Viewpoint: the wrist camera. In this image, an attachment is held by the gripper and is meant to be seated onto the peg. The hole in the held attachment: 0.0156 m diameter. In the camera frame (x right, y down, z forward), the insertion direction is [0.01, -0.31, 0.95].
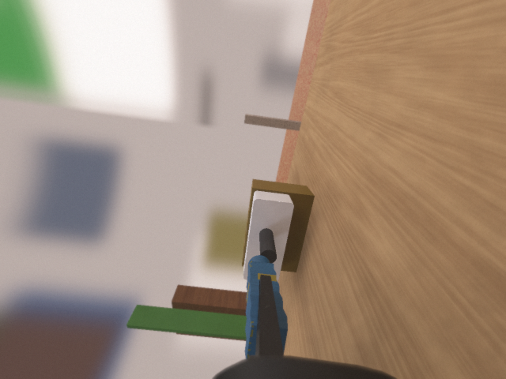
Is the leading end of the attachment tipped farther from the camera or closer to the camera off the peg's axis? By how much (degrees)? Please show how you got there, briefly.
If it were straight, the attachment would be seen about 39° from end-on
It's seen about 28° from end-on
Its rear end leans 39 - 28 = 11° closer to the camera, so its leading end points farther from the camera
Final answer: Farther, 11 deg

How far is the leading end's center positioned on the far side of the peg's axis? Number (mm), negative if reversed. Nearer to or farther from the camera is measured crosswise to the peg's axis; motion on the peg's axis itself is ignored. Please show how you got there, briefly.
Leading end at (259, 265), peg at (268, 257)
Gap along the axis ≈ 7.4 mm
Pushed straight on, it lands at (258, 259)
Its miss has a component of 2.3 px farther from the camera
Scale that way ≈ 0.97 px/mm
Offset = 2.3 / 0.97 = 2.4 mm
Final answer: 2.4

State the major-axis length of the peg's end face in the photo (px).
17 px

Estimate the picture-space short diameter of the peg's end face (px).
14 px

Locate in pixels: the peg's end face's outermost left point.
(260, 257)

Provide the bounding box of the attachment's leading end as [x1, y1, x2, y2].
[247, 255, 270, 276]

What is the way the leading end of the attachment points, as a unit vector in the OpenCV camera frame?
[-0.02, -0.13, 0.99]
